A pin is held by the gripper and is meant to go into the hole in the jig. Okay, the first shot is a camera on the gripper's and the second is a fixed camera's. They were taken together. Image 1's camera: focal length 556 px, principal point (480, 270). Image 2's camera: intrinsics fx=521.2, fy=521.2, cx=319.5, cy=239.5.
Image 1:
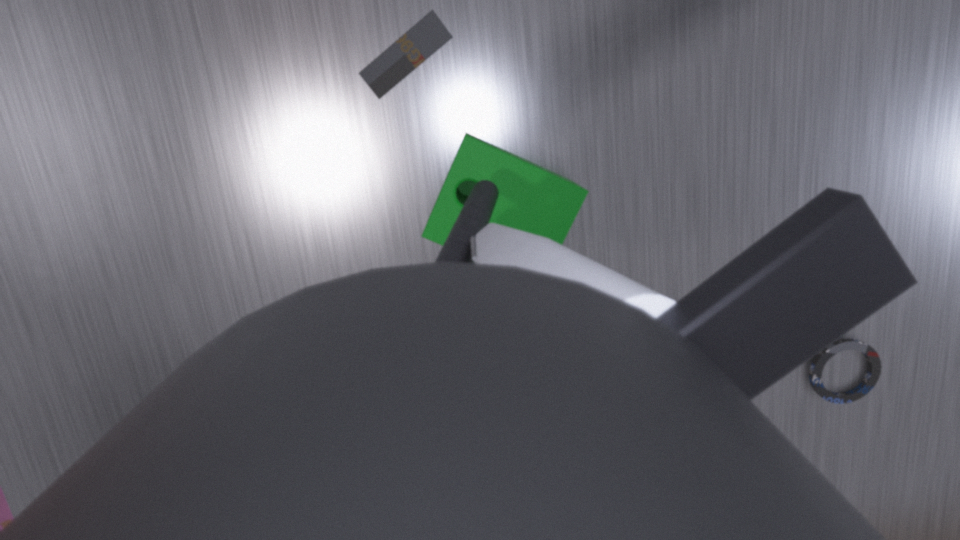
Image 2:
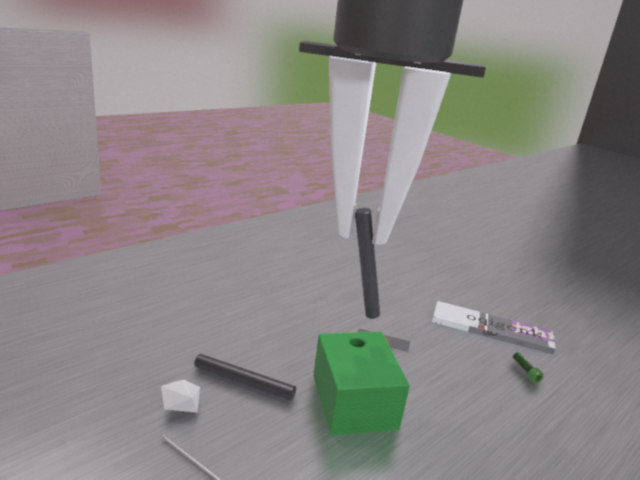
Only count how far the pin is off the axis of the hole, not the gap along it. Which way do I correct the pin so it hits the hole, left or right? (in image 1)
left
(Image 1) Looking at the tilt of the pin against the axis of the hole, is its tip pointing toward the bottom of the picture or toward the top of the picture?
Up
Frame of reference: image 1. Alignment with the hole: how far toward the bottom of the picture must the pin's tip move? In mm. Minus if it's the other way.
4
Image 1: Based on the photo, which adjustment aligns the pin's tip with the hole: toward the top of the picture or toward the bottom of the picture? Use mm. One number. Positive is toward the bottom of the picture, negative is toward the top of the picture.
4
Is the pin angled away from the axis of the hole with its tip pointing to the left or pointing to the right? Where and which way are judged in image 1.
Right
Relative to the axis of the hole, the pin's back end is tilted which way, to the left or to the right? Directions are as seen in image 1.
Left
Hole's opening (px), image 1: (468, 193)
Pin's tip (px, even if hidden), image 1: (485, 192)
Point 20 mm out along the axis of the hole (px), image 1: (468, 199)
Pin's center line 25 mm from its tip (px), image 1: (477, 212)
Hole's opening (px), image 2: (357, 341)
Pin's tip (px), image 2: (372, 315)
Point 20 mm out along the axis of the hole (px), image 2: (361, 320)
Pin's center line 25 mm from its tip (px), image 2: (370, 286)
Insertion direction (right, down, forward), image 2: [-0.11, 0.90, 0.42]
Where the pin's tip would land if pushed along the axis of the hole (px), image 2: (367, 345)
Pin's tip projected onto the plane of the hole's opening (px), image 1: (483, 184)
